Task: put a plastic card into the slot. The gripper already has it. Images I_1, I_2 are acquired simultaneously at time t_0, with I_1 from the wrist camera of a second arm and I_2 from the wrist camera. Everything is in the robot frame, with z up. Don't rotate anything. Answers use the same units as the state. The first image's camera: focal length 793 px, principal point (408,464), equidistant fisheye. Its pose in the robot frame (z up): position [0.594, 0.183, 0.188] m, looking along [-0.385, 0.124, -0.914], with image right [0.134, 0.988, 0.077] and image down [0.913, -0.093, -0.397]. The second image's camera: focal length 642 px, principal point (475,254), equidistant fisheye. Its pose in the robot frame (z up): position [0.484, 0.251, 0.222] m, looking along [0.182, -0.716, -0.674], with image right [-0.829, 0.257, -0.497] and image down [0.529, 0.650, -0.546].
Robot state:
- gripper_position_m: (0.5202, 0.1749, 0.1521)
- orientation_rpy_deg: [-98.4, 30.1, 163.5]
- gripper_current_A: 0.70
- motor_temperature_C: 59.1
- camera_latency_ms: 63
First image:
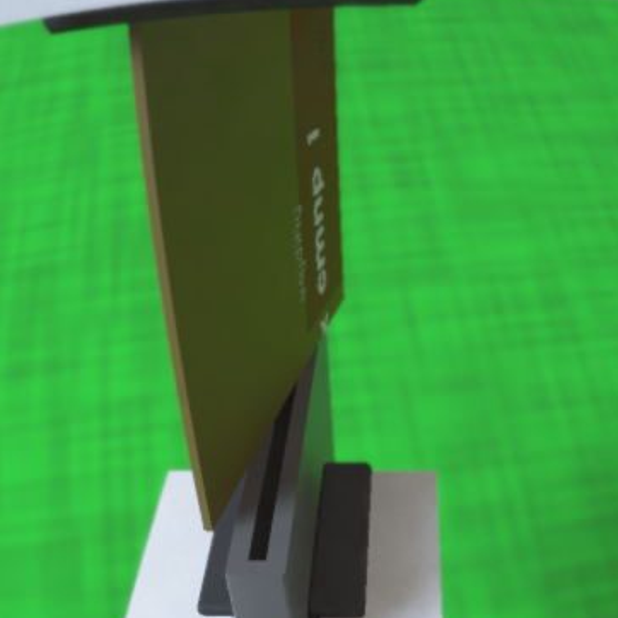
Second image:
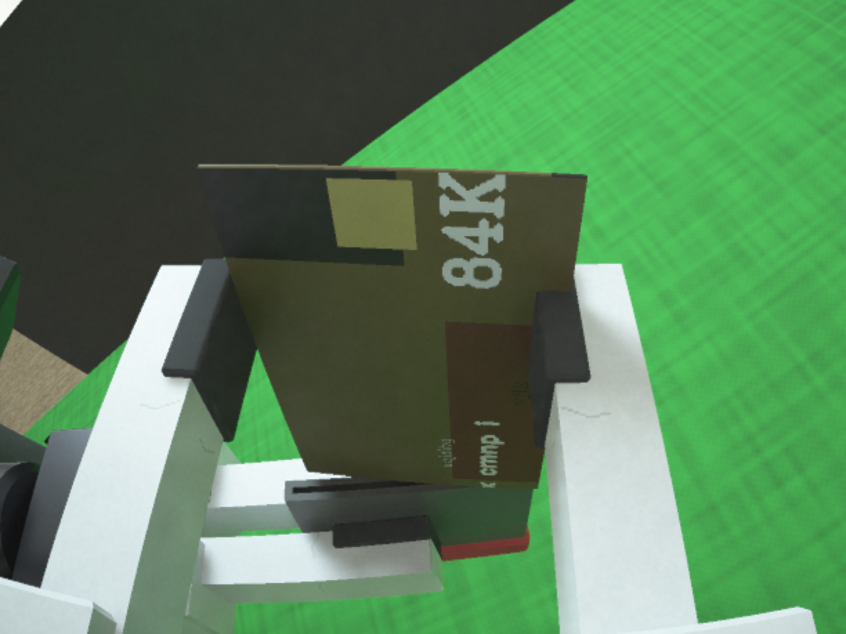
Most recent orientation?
[-98.4, 30.1, 163.5]
